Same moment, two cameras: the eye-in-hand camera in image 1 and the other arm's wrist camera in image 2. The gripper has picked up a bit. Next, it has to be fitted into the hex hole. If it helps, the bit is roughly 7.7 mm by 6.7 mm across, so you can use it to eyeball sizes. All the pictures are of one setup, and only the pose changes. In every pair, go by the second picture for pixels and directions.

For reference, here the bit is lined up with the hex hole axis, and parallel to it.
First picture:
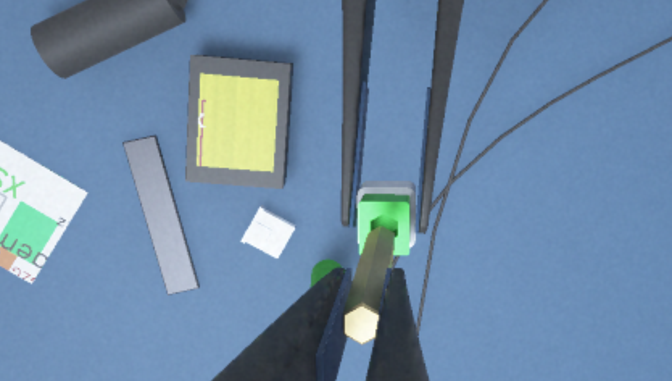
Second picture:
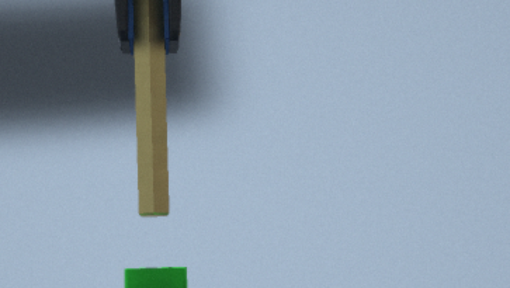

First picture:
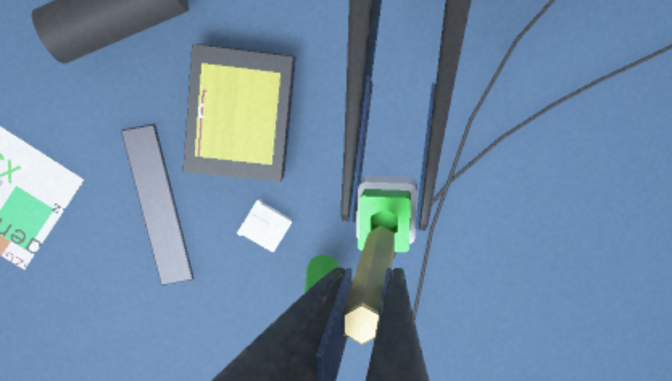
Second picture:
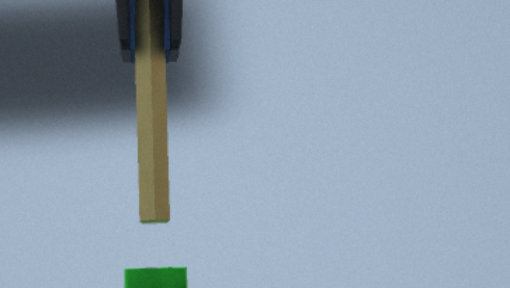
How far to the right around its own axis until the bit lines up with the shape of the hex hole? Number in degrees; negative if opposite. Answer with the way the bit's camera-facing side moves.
-2
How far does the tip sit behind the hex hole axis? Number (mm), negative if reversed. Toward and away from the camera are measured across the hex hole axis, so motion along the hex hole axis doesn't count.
1.6
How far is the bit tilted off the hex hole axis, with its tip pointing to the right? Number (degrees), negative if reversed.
0
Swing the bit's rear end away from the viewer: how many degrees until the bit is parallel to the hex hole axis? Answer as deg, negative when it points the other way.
0
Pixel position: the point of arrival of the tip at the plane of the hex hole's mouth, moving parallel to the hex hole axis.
[155, 267]

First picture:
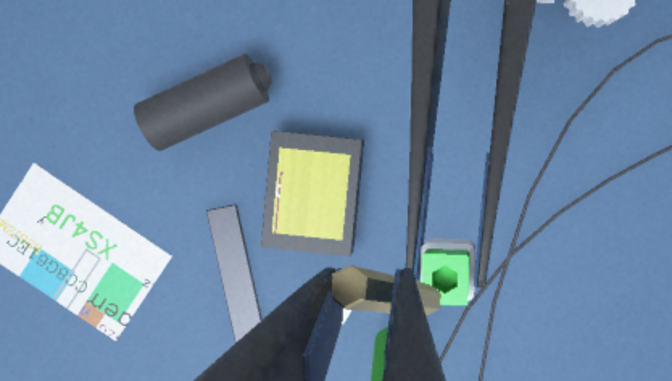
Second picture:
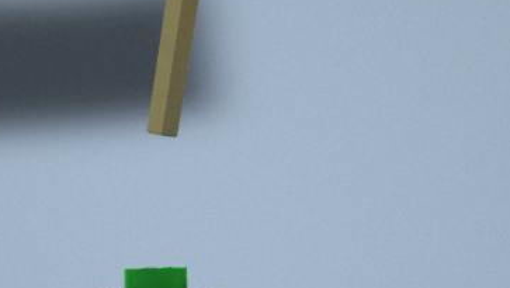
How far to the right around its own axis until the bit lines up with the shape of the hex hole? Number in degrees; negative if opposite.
2
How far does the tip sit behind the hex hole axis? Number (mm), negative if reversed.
-0.6
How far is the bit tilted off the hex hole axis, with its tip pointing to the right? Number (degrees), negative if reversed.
-10
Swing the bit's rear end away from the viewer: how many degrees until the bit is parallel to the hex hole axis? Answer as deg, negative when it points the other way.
15
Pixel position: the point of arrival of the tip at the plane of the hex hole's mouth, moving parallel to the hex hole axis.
[165, 267]
